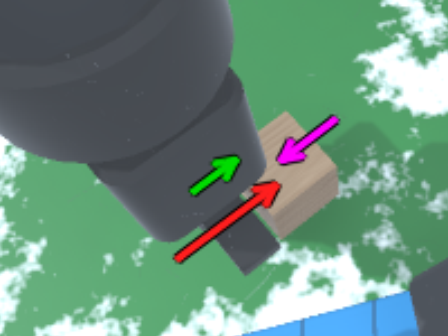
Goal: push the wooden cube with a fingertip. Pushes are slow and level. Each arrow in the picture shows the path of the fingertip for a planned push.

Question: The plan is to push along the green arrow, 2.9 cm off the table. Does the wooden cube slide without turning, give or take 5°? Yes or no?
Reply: No
